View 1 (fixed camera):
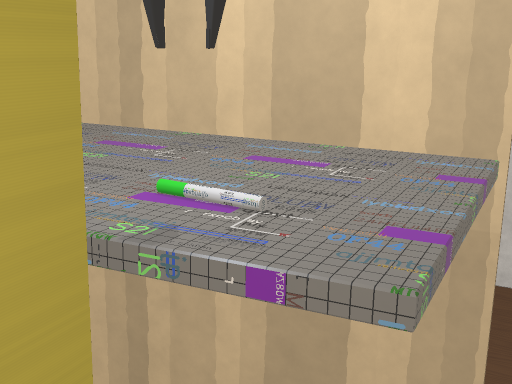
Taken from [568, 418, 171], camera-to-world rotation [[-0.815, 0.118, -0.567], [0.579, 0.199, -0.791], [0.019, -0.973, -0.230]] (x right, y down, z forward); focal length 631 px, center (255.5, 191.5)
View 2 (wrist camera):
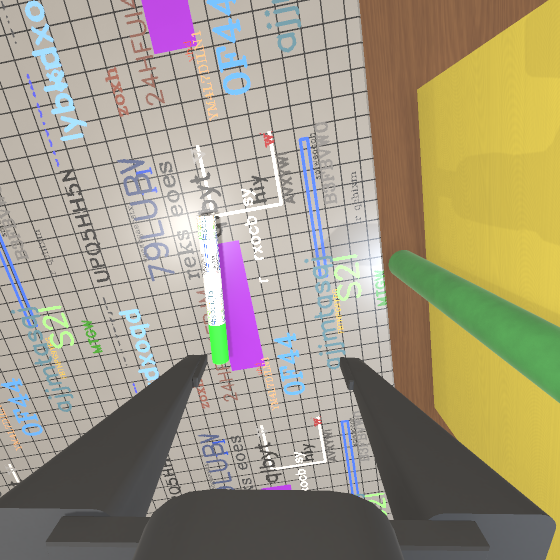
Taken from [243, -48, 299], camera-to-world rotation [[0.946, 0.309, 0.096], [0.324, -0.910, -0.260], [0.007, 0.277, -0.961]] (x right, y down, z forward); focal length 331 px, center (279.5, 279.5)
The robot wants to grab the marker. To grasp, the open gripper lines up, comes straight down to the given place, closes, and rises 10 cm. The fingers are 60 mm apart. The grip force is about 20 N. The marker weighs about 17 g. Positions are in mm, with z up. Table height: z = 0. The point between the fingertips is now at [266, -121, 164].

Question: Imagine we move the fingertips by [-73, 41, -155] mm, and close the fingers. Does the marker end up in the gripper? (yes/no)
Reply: no

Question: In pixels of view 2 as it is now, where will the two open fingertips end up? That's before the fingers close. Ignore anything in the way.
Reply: [174, 200] and [245, 202]

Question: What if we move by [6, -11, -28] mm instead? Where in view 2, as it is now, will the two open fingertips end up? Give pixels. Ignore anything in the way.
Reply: [222, 353] and [332, 355]

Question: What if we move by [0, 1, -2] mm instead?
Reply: [208, 355] and [339, 358]

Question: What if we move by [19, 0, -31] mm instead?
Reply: [251, 339] and [360, 341]

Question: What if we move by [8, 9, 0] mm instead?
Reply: [230, 346] and [364, 348]

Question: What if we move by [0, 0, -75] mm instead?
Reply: [230, 301] and [319, 303]

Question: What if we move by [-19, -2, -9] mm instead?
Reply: [171, 341] and [297, 344]

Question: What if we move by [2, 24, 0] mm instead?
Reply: [227, 312] and [365, 314]

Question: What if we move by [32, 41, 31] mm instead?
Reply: [312, 329] and [487, 332]
